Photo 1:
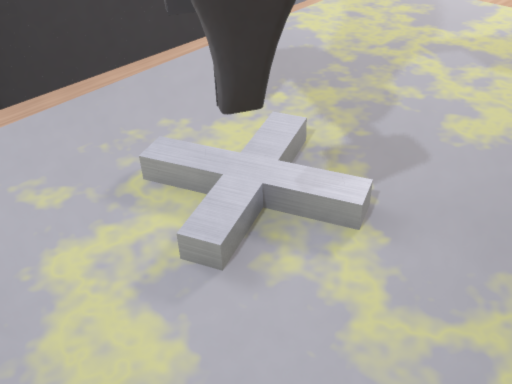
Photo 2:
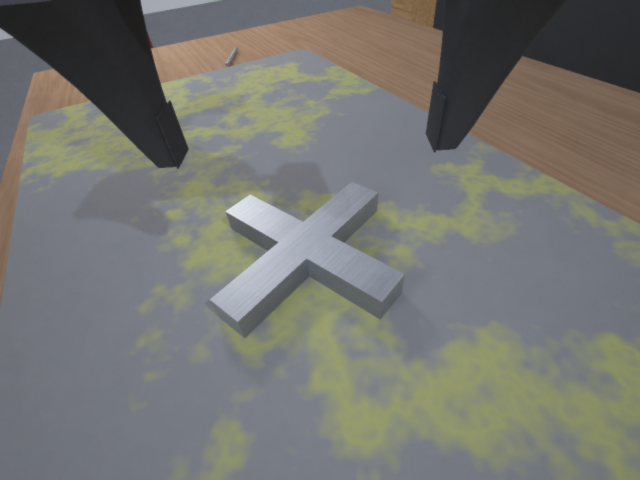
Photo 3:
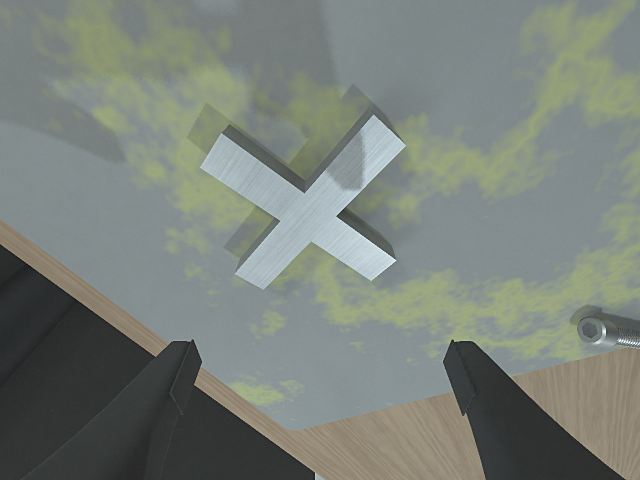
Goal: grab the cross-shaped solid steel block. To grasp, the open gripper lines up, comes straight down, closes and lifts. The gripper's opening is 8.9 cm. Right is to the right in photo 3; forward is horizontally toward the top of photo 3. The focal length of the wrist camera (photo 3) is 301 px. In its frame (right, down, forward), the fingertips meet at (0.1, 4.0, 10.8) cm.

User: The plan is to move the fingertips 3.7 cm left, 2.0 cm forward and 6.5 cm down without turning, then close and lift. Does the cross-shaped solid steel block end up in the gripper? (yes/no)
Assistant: no

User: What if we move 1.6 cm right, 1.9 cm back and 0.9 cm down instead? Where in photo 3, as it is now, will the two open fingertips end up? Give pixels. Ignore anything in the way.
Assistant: (254, 359) and (467, 359)

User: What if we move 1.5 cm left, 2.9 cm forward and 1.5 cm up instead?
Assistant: (97, 332) and (435, 332)
